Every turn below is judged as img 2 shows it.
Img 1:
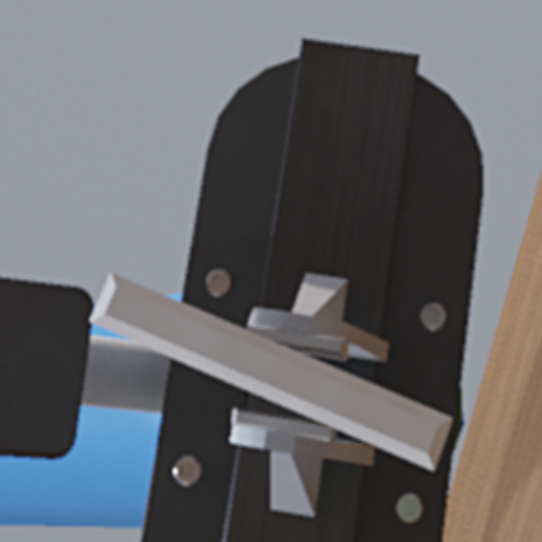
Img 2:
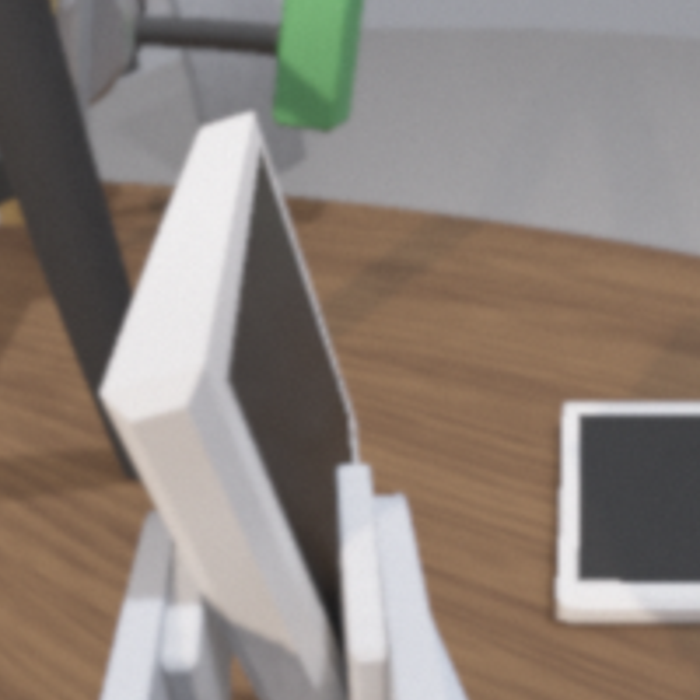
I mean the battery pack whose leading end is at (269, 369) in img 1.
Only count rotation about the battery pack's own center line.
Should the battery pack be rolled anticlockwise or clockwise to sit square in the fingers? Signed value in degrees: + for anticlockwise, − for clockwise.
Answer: -13
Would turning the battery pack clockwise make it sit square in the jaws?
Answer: Yes
